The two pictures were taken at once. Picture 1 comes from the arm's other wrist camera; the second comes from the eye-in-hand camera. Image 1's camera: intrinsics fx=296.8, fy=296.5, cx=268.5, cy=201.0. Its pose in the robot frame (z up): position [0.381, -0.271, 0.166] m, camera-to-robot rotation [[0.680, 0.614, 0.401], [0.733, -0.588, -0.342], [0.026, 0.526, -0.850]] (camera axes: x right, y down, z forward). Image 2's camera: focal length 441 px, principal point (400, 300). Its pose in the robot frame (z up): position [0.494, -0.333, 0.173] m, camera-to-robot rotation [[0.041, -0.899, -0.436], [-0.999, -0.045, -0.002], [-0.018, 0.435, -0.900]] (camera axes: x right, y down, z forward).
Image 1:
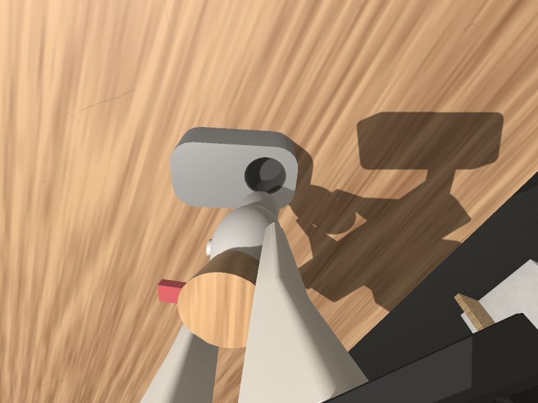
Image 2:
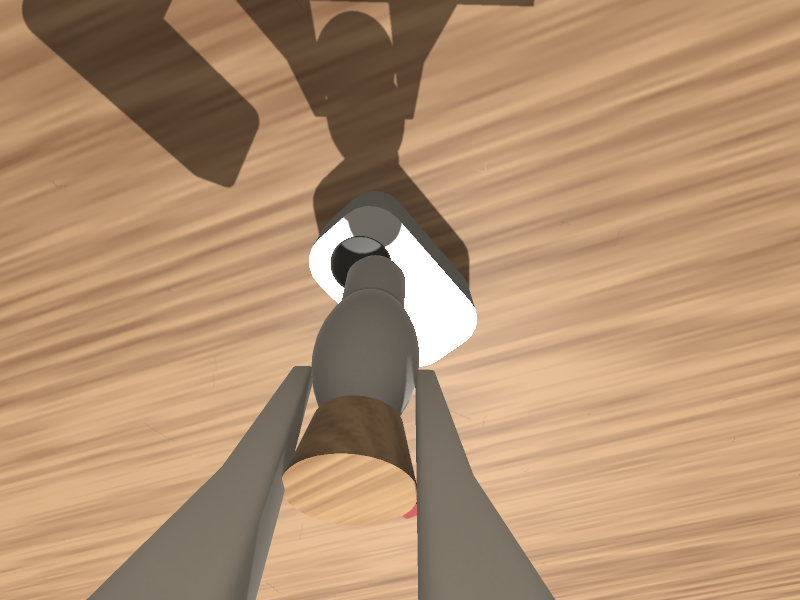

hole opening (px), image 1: (265, 176)
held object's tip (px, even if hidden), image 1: (261, 206)
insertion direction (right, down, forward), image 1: [-0.03, -0.53, 0.85]
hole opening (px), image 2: (361, 265)
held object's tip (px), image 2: (376, 275)
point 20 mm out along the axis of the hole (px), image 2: (355, 288)
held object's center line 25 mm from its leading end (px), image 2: (370, 327)
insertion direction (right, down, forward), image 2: [0.02, -0.44, 0.90]
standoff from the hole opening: 1.8 cm
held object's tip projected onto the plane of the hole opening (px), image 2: (379, 256)
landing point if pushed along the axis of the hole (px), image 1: (261, 188)
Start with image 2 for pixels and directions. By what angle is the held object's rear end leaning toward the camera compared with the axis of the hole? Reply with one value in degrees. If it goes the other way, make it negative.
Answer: -12
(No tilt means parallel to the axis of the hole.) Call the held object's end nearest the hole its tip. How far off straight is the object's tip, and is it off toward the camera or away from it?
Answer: 12°, toward the camera
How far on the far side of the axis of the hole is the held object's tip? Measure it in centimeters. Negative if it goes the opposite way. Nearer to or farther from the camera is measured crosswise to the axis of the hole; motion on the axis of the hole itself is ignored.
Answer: -0.5
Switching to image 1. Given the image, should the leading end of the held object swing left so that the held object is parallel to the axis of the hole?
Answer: yes
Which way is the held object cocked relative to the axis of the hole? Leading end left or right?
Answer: right
